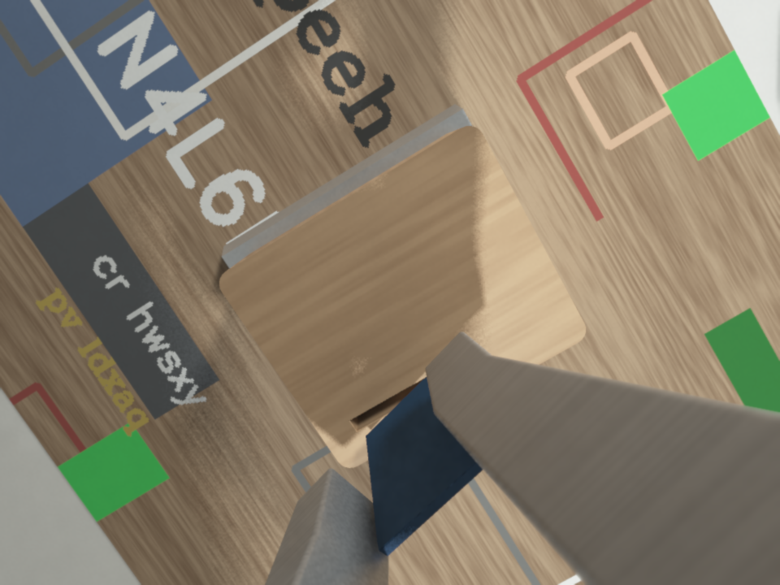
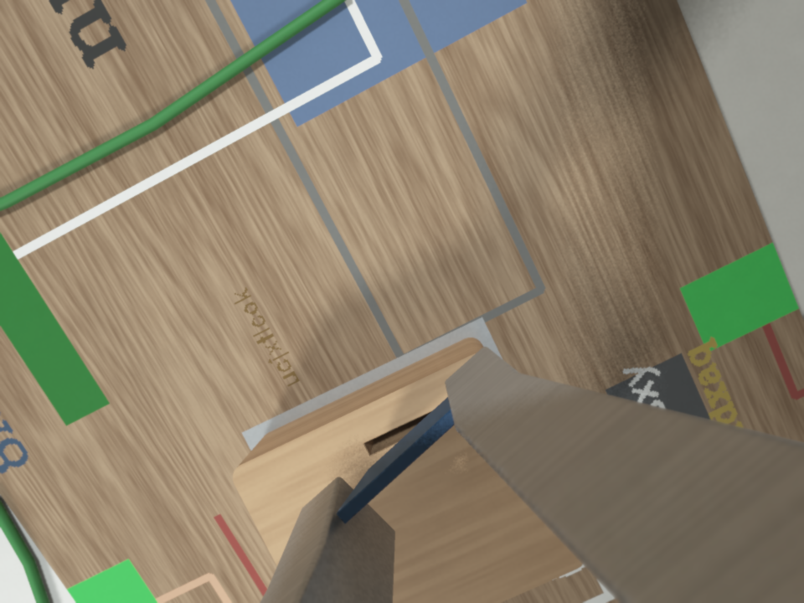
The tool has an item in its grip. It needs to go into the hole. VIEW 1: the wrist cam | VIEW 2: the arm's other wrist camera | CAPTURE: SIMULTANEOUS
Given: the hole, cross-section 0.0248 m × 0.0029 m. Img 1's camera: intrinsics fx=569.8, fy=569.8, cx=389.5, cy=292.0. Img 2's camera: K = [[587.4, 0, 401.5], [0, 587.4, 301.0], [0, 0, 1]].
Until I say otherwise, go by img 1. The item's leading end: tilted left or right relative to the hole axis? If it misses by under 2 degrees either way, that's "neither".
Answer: left
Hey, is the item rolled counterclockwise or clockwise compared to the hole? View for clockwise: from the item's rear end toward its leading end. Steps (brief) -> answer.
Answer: Across its leading end, its midline runs from (369, 437) to (446, 361)
Matched to the hole, that would run from (358, 427) to (456, 373)
So it's rolled about 17° counterclockwise
=> counterclockwise
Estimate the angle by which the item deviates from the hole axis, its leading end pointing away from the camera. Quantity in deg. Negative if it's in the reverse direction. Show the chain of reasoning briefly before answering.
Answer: If it were straight, the item would be seen about 24° from end-on
It's seen about 33° from end-on
Its rear end leans 33 - 24 = 9° away from the camera, so its leading end points towards the camera
=> -9
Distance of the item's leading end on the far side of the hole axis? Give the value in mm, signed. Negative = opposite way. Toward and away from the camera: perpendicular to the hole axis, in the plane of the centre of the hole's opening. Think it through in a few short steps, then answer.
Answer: Img 1: leading end at (407, 400), hole at (402, 398)
Img 2: leading end at (414, 433), hole at (419, 424)
Let g be the gap along the axis, d the offset away from img 1's camera, and s the offset to the right in img 1
s ≈ 1.0 mm
In img 1 it looks 0.6 mm out along the axis: 0.4 g + 0.92 d - 0.01 s = 0.6
In img 2 it looks 1.9 mm out along the axis: 0.29 g - 0.96 d + 0.07 s = 1.9
Solving: g = 3.5 mm, d = -0.9 mm
=> -0.9
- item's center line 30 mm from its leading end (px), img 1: (431, 499)
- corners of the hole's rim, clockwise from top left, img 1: (350, 420), (448, 365), (455, 376), (357, 431)
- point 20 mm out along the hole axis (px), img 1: (407, 442)
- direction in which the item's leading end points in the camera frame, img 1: [-0.10, -0.36, 0.93]
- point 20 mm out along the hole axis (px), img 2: (418, 457)
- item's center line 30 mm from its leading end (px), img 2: (399, 464)
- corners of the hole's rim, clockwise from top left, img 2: (364, 443), (469, 393), (475, 406), (370, 455)
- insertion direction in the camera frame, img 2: [0.04, -0.08, 1.00]
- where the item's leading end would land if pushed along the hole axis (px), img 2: (414, 429)
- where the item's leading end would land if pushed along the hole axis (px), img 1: (406, 394)
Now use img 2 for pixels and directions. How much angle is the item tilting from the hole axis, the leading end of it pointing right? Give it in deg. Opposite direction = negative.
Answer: 4
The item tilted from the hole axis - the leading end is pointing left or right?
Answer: right
